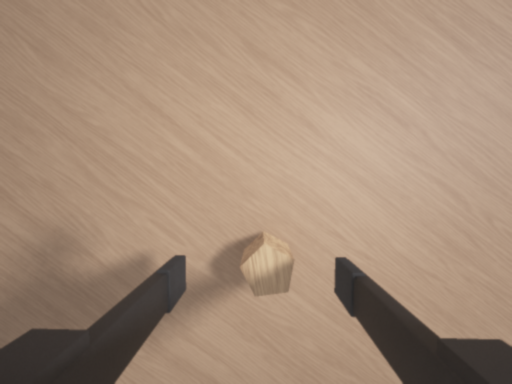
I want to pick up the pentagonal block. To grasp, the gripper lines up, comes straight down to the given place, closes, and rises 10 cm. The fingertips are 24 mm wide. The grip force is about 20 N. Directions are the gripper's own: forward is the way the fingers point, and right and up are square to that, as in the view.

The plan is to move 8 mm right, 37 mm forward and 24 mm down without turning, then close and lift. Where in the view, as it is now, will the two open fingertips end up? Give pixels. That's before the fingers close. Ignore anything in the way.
(211, 277) and (325, 279)

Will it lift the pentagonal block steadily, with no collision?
Yes.

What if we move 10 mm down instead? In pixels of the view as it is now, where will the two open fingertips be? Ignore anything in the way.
(186, 286) and (333, 289)

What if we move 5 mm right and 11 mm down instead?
(193, 287) and (340, 289)

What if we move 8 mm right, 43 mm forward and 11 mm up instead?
(212, 238) and (323, 239)

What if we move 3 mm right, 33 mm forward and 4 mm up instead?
(204, 249) and (322, 251)

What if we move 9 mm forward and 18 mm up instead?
(190, 243) and (329, 245)

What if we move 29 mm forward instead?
(200, 256) and (320, 257)

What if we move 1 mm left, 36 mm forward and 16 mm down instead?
(201, 270) and (316, 272)

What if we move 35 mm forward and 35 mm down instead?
(202, 289) and (317, 292)
